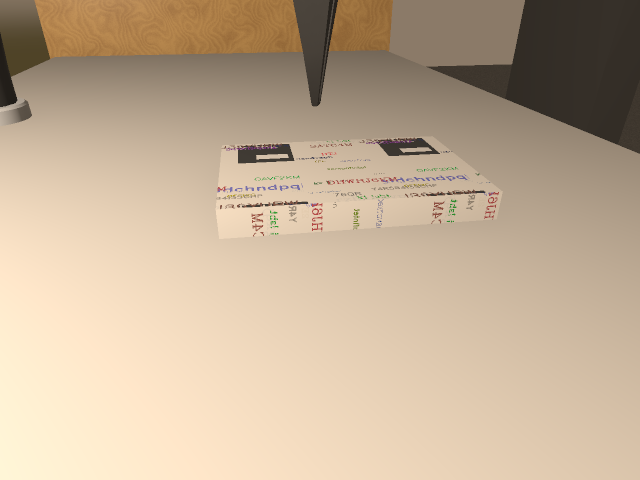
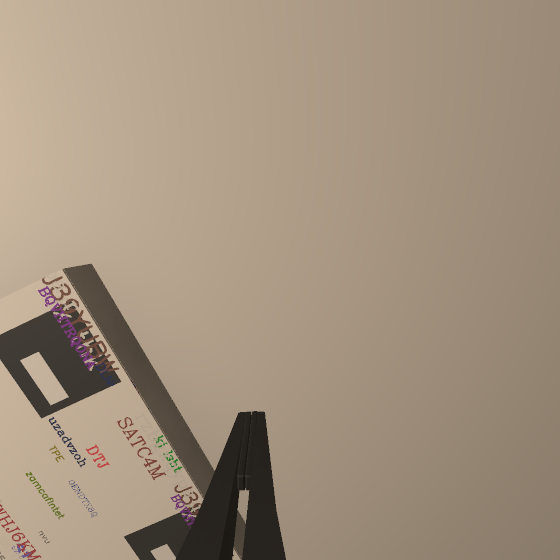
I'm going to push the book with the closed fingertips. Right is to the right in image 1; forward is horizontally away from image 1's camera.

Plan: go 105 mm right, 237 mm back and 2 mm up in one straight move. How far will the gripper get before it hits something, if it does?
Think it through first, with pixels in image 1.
Path of the gripper's tip: (316, 105) to (483, 193)
Height above the table: 45 mm to 47 mm
Nothing is in the way.
Answer: All the way
